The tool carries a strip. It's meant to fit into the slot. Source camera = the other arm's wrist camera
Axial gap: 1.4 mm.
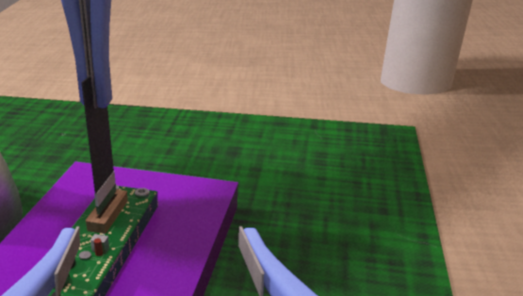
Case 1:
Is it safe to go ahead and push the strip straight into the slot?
Yes. It's lined up and straight, so slide it straight in.
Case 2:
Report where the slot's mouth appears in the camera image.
(107, 205)
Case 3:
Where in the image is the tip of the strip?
(106, 202)
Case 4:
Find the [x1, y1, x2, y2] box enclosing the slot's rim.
[96, 193, 117, 218]
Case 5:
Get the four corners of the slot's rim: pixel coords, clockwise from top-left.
(113, 193), (117, 193), (100, 218), (96, 217)
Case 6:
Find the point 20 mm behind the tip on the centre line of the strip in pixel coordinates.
(102, 160)
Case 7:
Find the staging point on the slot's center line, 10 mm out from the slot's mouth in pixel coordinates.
(104, 184)
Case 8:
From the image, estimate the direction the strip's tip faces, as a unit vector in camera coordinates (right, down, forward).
[0.04, 0.84, 0.54]
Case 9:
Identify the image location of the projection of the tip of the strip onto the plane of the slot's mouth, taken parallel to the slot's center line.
(107, 205)
